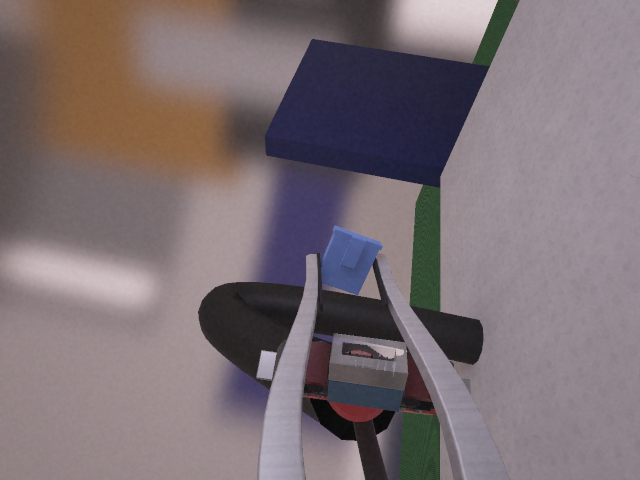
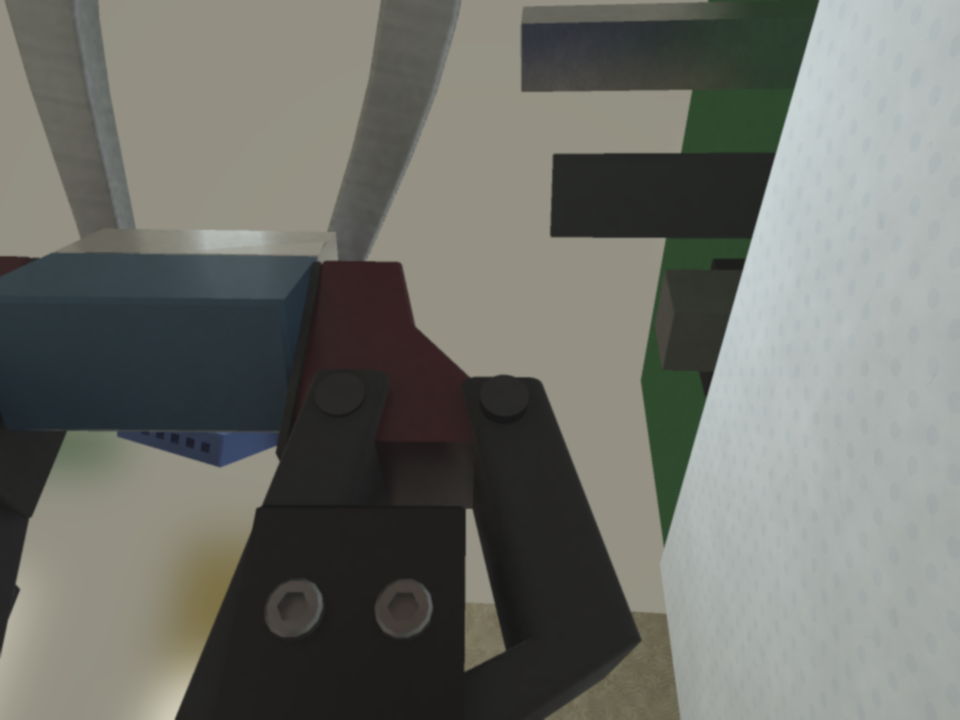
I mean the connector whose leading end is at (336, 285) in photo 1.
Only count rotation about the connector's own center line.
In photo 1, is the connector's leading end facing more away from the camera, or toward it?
away

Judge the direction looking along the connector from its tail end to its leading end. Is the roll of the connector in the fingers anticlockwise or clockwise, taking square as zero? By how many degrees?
clockwise, 1°

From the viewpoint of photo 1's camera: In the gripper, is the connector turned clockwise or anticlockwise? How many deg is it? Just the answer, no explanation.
clockwise, 1°
